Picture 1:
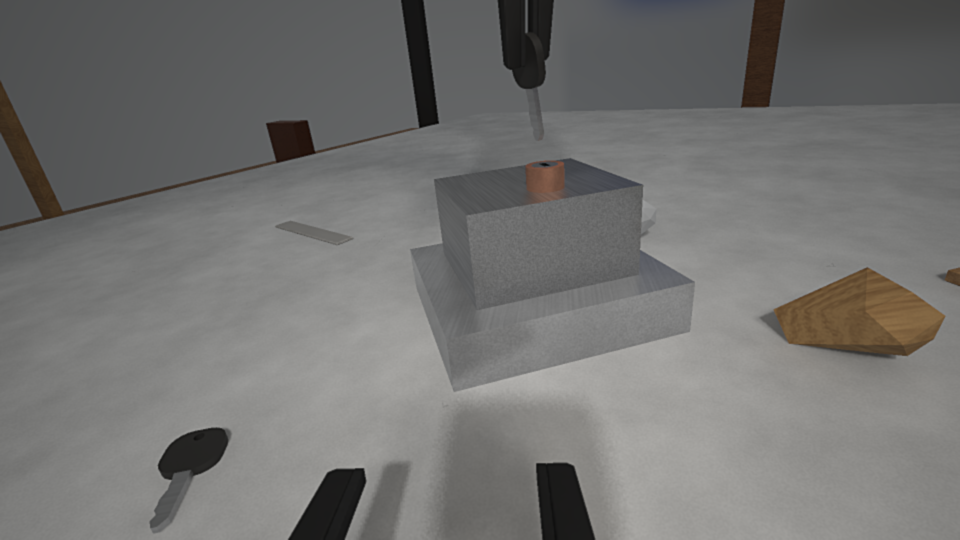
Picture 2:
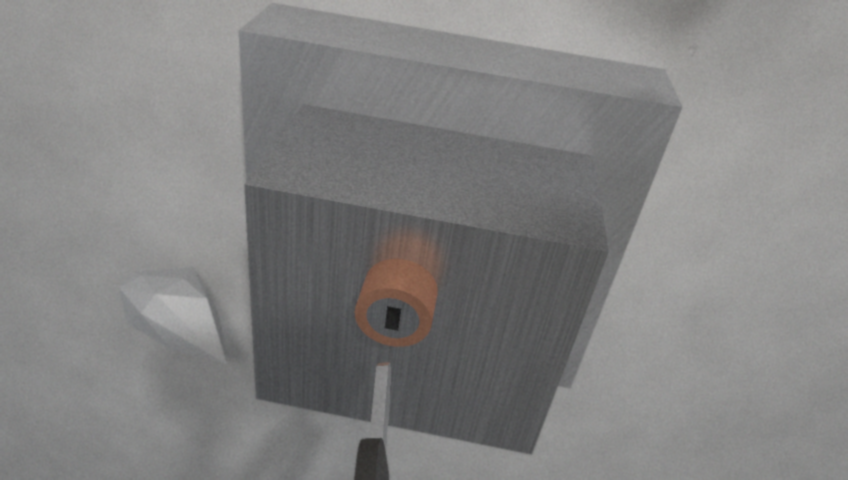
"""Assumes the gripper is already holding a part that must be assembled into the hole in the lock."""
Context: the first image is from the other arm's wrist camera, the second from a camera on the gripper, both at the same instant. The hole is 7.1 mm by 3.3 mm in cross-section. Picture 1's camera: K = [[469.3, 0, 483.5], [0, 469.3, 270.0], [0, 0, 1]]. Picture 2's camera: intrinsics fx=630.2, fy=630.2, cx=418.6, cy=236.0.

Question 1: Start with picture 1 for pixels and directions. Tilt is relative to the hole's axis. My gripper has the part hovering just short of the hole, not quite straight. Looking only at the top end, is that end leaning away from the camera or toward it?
Toward the camera.

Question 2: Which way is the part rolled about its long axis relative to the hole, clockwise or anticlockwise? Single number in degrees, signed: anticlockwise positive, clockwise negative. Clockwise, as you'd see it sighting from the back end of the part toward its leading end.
+11

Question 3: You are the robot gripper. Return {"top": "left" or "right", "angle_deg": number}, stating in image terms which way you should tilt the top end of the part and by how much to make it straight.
{"top": "right", "angle_deg": 6}

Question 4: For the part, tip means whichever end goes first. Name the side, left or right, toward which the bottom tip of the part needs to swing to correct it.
left

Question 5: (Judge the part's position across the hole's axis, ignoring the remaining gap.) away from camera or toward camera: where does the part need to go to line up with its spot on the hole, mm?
toward camera, 4 mm
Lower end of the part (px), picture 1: [539, 140]
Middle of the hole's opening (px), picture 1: [544, 164]
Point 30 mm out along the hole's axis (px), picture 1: [542, 96]
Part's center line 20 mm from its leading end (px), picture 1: [532, 95]
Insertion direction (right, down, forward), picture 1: [0.09, 0.91, 0.41]
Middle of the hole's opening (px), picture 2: [392, 318]
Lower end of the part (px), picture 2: [384, 365]
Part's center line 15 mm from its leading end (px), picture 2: [380, 421]
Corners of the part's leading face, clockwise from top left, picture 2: [378, 362], [390, 362], [390, 368], [379, 368]
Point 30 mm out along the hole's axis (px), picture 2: [364, 425]
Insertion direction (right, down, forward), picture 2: [0.15, -0.57, 0.81]
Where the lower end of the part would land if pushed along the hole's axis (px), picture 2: [393, 331]
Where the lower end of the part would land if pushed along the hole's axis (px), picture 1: [540, 163]
